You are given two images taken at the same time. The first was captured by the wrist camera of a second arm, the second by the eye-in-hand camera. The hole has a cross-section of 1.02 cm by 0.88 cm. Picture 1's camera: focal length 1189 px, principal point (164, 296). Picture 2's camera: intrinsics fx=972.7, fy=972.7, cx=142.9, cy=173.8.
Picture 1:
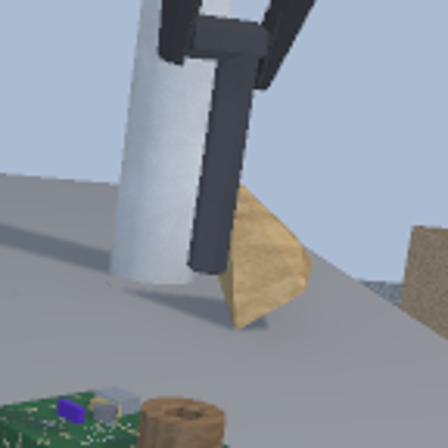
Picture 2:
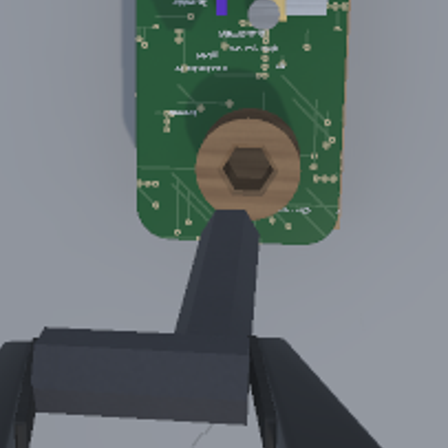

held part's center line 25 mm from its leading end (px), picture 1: (221, 166)
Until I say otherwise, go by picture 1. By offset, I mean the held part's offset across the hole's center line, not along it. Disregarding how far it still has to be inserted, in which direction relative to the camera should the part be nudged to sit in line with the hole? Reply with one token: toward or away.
away
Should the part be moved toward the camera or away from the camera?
away from the camera
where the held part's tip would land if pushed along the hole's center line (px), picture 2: (241, 180)
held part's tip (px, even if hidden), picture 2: (230, 232)
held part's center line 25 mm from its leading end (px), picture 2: (221, 287)
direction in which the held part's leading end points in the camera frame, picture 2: [0.14, -0.24, 0.96]
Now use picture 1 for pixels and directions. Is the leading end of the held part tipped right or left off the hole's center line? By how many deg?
1 deg left
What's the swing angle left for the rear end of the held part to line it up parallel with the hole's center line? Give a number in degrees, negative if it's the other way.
1
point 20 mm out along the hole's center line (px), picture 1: (194, 332)
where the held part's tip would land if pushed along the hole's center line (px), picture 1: (186, 414)
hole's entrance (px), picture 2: (247, 170)
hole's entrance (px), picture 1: (183, 411)
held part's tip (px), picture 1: (206, 270)
